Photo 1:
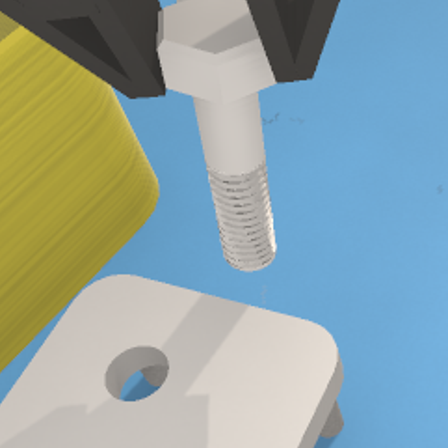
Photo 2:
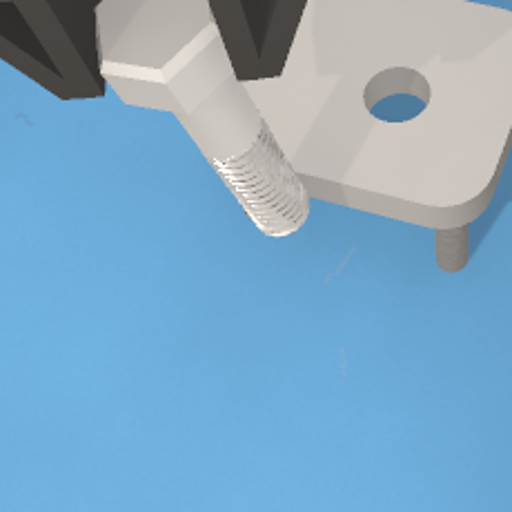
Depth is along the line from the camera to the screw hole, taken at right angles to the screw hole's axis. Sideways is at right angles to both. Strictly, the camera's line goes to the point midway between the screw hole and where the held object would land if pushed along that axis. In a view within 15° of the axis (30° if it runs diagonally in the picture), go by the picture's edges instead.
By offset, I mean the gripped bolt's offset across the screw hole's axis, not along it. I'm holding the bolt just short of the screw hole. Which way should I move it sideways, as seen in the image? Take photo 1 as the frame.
Left.

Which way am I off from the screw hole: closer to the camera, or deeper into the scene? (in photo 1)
Deeper into the scene.

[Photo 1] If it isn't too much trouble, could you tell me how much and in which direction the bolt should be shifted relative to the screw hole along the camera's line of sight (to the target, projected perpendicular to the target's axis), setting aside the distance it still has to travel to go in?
9 mm toward the camera

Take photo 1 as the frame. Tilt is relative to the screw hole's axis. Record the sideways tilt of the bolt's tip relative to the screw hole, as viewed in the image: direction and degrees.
Left, 9.3°
